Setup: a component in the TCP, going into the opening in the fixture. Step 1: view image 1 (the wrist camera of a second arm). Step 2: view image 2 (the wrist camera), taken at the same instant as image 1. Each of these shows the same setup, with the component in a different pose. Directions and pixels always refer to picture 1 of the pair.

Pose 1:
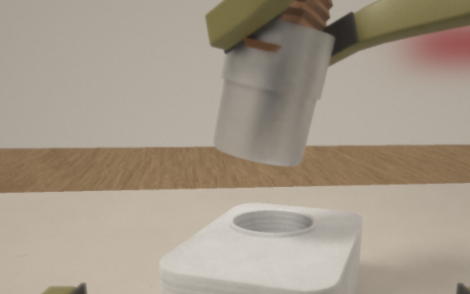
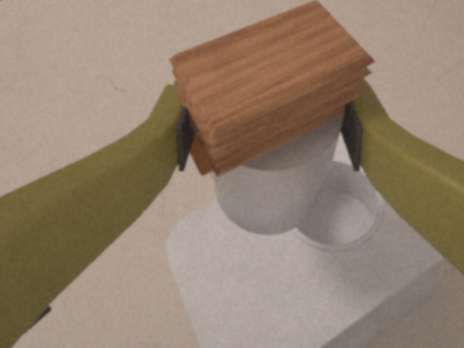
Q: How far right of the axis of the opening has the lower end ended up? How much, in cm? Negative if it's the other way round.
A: -0.6
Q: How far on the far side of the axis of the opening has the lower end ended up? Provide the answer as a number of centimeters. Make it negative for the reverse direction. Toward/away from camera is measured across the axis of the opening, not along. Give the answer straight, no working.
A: -2.0
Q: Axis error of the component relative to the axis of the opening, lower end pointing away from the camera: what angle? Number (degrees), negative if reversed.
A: 0
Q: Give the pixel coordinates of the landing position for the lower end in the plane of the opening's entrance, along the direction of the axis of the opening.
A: (256, 236)

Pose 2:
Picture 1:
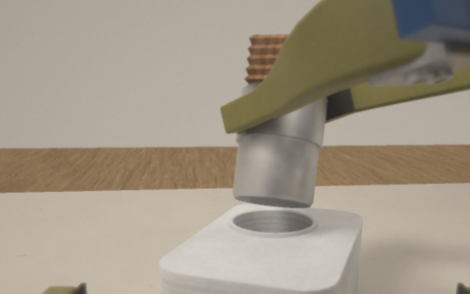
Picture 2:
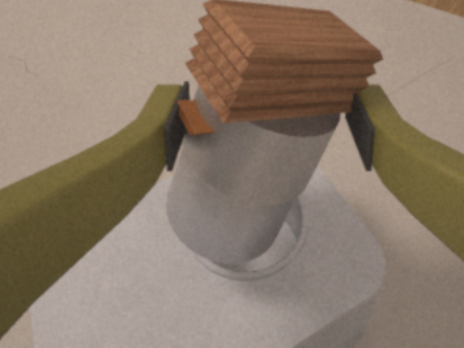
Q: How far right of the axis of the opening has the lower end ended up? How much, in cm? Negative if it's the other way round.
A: 0.0
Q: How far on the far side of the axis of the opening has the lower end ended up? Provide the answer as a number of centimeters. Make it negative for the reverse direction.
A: -0.8
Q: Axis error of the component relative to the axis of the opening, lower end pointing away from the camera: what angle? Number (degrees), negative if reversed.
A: -22
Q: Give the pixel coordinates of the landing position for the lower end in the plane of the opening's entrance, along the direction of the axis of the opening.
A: (272, 226)

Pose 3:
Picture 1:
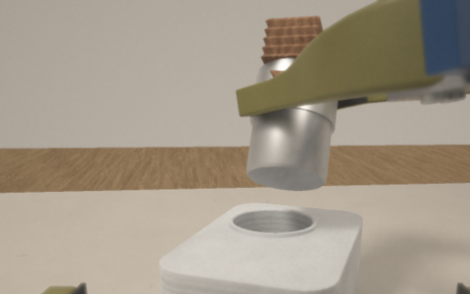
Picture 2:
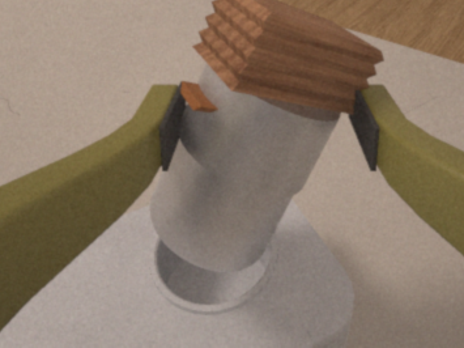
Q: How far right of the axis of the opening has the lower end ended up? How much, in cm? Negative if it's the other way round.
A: 0.4
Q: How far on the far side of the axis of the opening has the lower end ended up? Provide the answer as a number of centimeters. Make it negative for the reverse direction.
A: -0.4
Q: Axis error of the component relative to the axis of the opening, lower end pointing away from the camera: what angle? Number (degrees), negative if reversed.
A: -29
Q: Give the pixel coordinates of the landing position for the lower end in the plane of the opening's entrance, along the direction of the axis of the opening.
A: (284, 223)
